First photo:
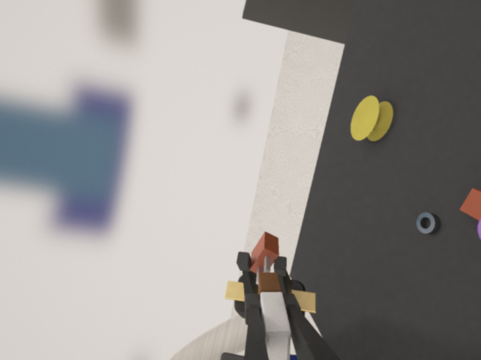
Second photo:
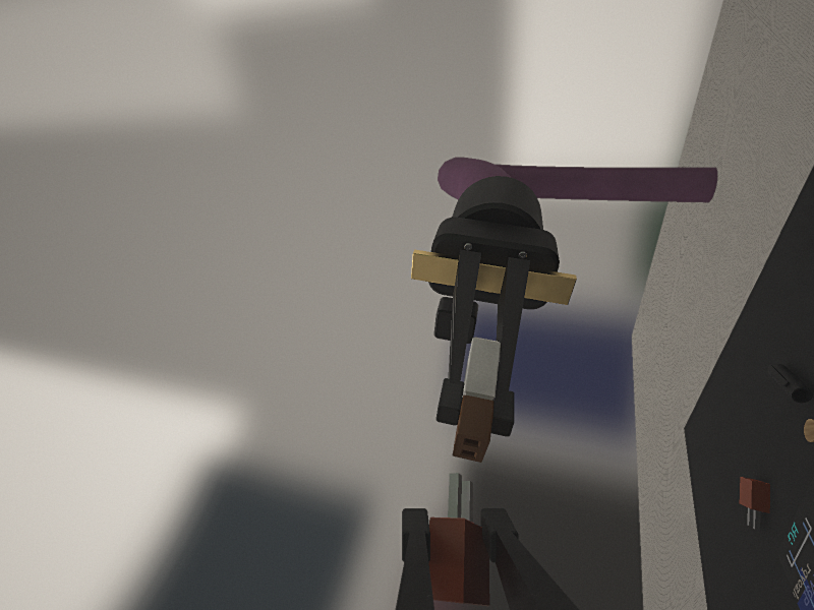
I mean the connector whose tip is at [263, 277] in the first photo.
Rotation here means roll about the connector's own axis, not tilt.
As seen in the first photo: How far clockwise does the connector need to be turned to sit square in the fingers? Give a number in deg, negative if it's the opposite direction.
-28
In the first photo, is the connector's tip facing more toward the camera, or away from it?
toward
